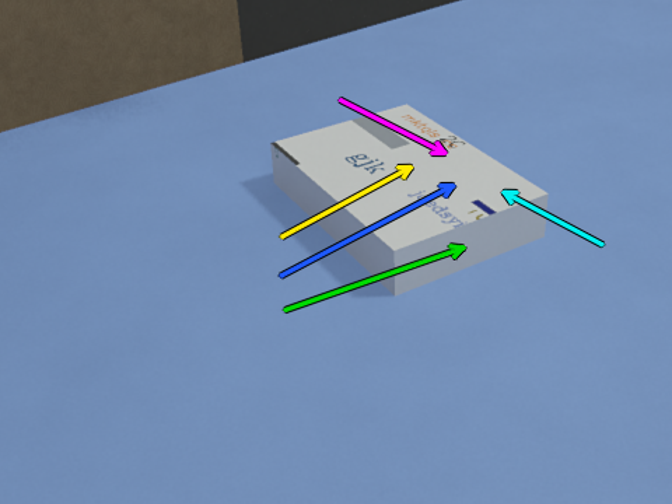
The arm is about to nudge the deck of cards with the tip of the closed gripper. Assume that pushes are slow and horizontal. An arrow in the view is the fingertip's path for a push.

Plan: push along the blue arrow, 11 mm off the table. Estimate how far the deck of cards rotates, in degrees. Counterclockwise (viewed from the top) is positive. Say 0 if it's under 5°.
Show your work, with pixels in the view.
The push goes from (281, 275) to (452, 185).
In the view, it goes mostly right.
The center of mass is at (401, 187). Projected to the push's height, it's at (401, 179).
The push's line passes below the center of mass.
Pushing right, below the center of mass, turns it counterclockwise.
Answer: 24
